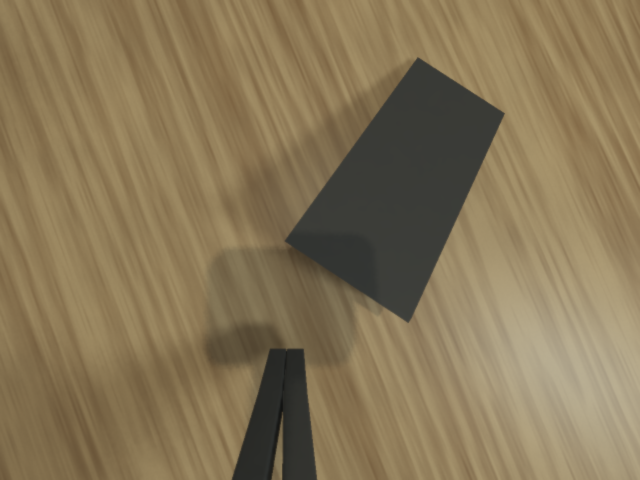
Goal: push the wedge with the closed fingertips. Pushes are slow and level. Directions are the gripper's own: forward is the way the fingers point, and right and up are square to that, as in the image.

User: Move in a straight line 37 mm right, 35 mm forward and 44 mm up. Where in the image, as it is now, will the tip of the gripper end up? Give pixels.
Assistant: [371, 228]

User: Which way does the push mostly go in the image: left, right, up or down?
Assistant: up

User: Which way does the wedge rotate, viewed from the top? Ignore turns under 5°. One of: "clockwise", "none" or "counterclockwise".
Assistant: none

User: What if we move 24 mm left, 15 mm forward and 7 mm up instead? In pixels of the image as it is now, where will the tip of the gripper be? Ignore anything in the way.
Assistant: [238, 316]

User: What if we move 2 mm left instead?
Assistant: [283, 355]

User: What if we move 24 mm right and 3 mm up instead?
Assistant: [341, 351]

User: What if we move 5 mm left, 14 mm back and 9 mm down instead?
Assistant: [275, 399]

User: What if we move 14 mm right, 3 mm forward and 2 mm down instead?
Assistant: [320, 351]
